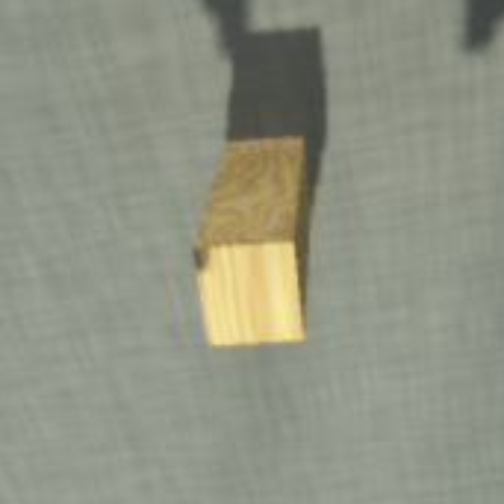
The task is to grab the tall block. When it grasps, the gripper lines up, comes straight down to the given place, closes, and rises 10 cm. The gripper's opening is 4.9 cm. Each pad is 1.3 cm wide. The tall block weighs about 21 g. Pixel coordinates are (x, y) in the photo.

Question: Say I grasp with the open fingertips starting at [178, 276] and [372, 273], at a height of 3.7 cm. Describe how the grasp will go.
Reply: It's held firmly, and lifts cleanly.
